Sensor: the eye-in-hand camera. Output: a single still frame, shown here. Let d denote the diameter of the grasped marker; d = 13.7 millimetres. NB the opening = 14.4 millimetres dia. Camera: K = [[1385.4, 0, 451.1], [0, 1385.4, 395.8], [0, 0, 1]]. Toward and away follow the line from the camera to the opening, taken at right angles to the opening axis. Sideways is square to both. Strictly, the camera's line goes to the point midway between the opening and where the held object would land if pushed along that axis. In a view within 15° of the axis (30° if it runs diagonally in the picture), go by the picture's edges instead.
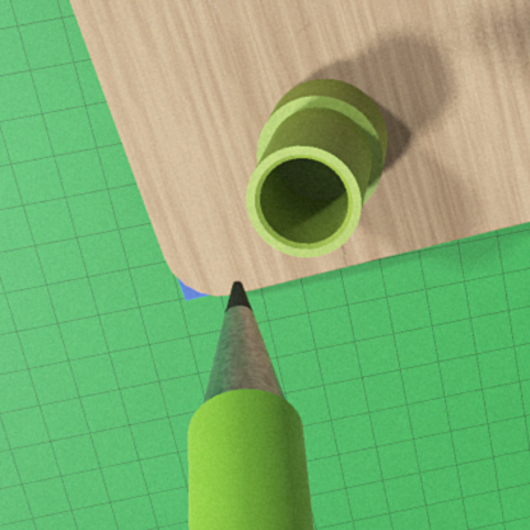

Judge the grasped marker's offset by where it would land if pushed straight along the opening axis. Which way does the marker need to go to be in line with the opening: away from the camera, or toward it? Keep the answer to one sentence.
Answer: It needs to go toward the camera.

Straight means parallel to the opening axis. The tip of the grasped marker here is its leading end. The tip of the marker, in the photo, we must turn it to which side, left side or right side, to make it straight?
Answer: right

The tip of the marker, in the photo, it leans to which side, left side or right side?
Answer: left

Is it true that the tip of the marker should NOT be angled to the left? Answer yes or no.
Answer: yes

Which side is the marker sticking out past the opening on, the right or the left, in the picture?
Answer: left

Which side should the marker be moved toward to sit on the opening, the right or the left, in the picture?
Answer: right

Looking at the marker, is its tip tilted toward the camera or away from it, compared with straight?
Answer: toward

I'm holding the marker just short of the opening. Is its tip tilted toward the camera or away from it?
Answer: Toward the camera.

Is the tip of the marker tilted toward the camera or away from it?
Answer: toward
